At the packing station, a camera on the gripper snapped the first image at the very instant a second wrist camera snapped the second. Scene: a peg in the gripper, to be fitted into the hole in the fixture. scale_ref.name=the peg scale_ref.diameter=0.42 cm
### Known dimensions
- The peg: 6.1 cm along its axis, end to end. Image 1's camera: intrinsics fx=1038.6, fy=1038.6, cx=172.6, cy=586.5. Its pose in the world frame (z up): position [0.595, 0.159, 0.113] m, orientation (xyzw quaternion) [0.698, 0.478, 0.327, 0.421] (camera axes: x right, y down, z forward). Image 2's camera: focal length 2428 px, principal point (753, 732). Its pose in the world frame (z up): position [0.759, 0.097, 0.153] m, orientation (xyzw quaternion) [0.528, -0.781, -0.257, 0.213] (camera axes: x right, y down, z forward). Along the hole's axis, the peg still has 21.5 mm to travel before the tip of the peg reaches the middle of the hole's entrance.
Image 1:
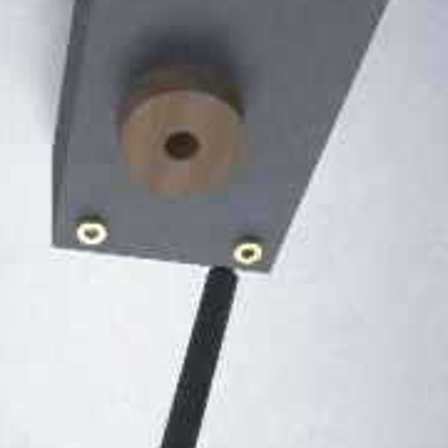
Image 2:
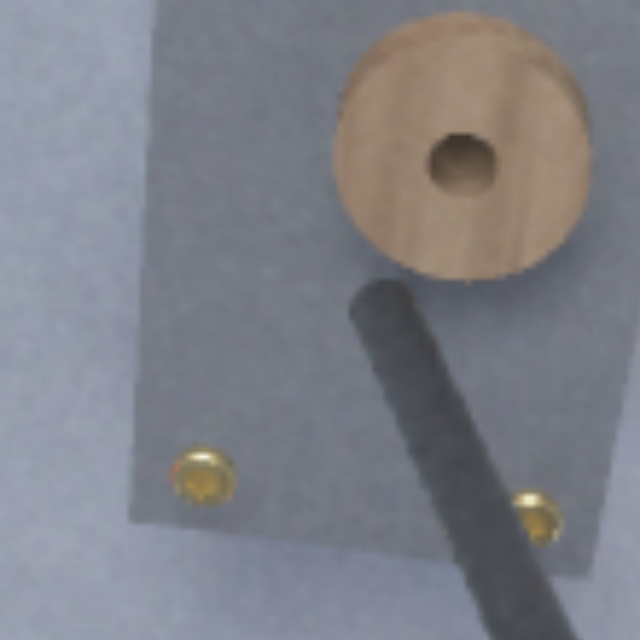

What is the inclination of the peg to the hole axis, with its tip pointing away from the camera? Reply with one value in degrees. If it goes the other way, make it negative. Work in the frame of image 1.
3
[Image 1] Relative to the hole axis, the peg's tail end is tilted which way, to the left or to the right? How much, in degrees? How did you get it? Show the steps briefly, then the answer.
Tip at (223, 274)
20 mm back along its center line: (191, 397)
If it were straight, that would be at (236, 402)
The difference has a component of 44.5 px to the left
At about 8.34 px/mm, that's 44.5 / 8.34 = 5.3 mm
Its tail end leans asin(5.3 / 20) = 15° that way, so its tip points to the right
Answer: left, 15 deg
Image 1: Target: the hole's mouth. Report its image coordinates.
(182, 146)
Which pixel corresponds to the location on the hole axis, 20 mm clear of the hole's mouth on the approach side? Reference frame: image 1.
(191, 258)
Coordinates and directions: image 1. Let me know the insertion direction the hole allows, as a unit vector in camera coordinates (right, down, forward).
[-0.05, -0.90, 0.43]
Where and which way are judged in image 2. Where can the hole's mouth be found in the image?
(462, 165)
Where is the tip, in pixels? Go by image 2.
(381, 305)
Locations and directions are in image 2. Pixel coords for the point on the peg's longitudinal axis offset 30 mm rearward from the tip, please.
(506, 578)
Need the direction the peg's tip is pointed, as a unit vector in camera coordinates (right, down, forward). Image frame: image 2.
[-0.33, -0.60, 0.73]
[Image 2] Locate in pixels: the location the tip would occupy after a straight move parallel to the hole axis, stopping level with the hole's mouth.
(399, 150)
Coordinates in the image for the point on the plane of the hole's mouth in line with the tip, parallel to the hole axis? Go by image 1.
(212, 153)
